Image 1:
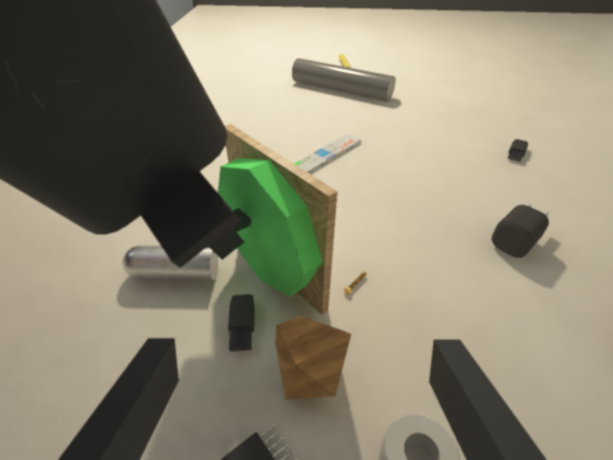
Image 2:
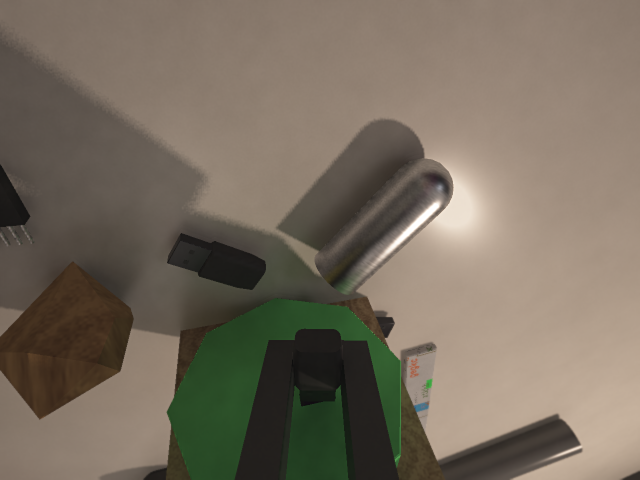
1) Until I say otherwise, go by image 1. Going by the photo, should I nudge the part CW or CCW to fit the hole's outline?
Nudge it 12° CCW.

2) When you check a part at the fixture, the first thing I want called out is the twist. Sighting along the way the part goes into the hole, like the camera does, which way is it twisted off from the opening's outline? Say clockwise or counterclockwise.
clockwise

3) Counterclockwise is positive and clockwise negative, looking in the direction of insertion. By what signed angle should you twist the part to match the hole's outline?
+12°
